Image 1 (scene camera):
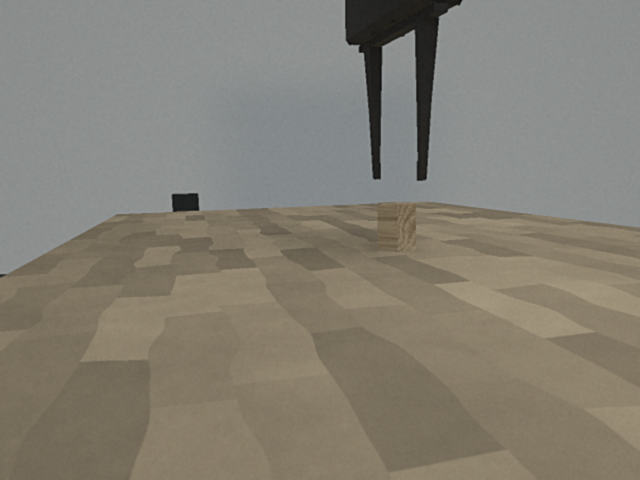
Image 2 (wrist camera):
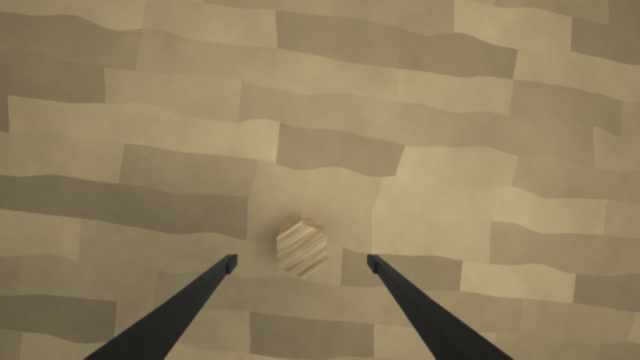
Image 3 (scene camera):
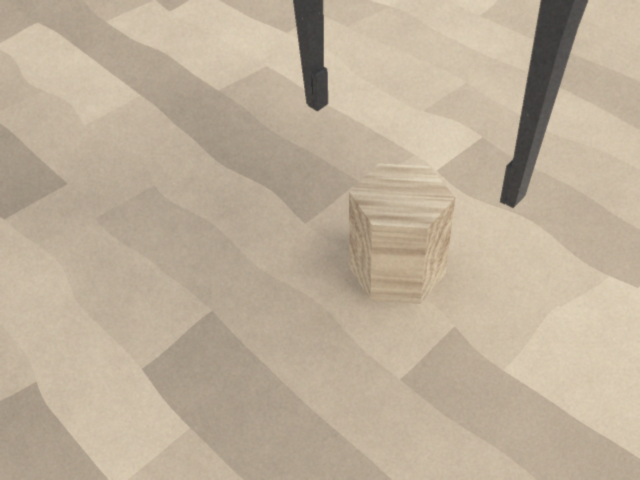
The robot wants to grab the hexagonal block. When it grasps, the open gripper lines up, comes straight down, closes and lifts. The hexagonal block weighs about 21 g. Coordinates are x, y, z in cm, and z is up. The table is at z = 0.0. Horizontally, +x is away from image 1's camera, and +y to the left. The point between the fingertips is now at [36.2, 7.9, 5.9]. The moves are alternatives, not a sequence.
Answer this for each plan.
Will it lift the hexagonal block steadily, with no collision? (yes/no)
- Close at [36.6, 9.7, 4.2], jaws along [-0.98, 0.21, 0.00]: no
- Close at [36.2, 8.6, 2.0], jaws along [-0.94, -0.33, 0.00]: yes
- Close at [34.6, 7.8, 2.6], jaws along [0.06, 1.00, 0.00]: no
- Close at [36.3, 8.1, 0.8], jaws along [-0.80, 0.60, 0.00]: yes
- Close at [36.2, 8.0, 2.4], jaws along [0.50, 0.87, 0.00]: yes
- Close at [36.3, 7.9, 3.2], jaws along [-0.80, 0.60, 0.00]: yes
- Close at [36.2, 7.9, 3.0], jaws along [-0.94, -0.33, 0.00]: yes
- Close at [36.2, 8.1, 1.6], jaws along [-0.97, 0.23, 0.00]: yes
